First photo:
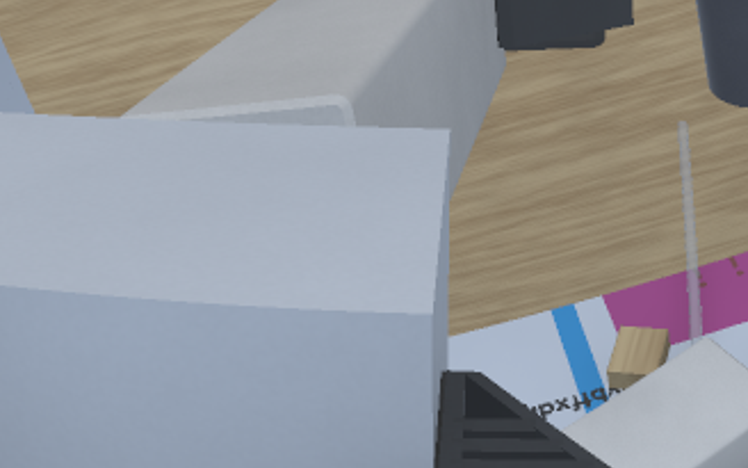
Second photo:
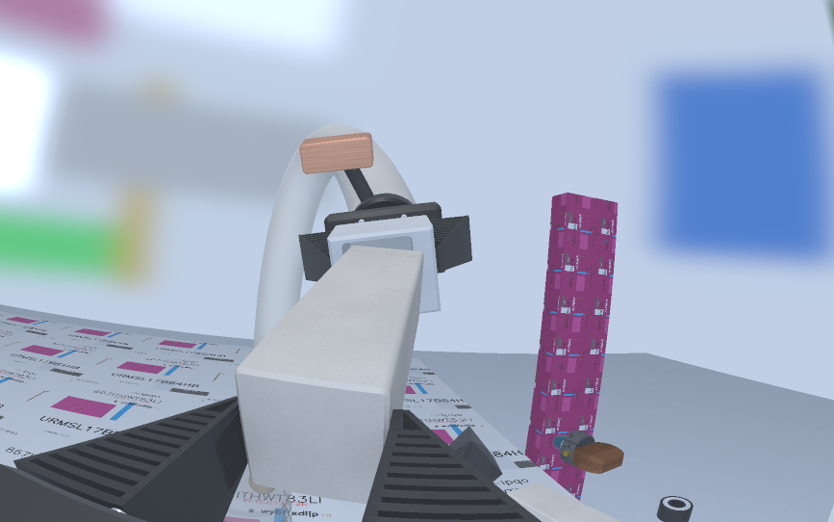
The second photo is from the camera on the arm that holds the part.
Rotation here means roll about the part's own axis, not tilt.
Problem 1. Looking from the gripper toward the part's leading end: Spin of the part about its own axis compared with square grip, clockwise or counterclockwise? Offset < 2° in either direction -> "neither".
clockwise
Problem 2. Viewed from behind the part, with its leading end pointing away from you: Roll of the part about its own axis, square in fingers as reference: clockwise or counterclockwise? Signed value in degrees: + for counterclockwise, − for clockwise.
-4.5
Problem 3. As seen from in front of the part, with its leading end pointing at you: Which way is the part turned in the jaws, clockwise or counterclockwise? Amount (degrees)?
4.5° counterclockwise
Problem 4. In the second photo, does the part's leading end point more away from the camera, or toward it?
away
